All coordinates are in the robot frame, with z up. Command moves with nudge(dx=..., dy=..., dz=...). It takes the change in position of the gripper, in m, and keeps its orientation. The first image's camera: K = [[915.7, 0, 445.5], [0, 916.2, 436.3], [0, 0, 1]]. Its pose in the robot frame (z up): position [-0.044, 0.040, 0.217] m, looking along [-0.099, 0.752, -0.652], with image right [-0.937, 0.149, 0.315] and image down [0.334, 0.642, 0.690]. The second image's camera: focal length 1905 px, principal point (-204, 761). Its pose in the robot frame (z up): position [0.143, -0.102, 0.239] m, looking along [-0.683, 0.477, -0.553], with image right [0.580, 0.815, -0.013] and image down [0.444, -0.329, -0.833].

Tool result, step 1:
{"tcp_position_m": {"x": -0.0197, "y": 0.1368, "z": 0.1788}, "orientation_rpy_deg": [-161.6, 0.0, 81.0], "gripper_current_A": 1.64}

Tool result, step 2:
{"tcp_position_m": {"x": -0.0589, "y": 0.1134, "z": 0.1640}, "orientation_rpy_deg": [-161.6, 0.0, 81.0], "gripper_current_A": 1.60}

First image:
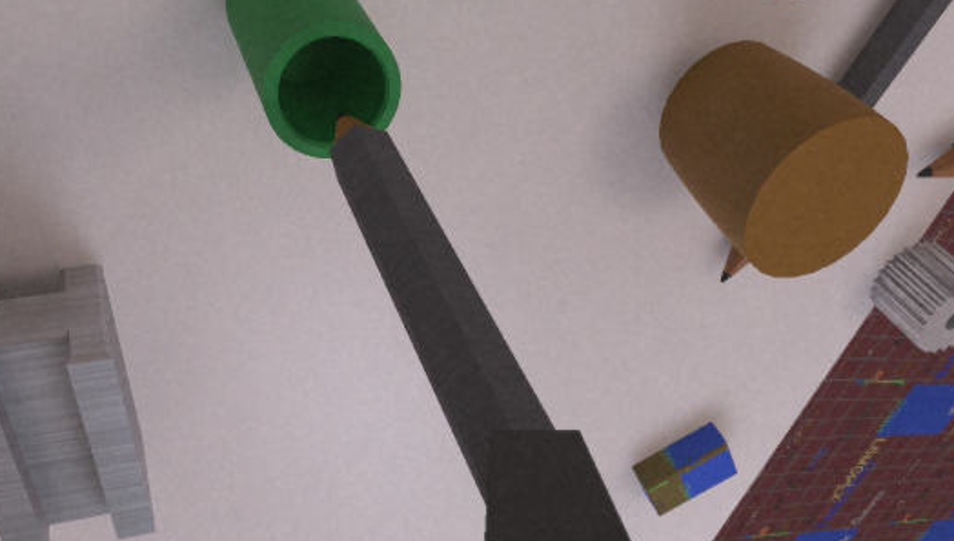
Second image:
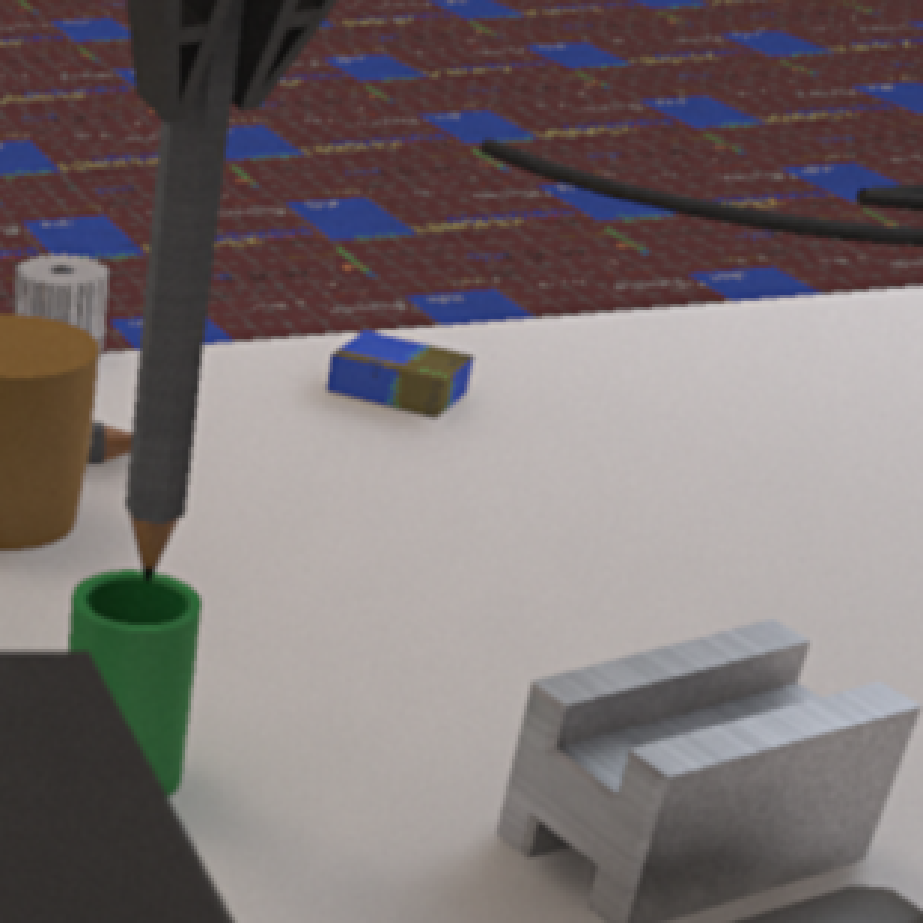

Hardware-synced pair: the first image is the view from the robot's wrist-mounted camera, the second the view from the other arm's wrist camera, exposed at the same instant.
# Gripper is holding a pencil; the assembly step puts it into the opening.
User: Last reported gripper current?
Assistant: 1.60 A
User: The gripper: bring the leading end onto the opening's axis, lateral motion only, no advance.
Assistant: nudge(dx=0.0000, dy=-0.0021, dz=0.0000)
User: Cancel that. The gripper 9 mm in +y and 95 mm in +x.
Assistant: nudge(dx=0.0950, dy=0.0090, dz=0.0000)
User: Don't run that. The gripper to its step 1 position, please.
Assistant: nudge(dx=0.0392, dy=0.0234, dz=0.0148)
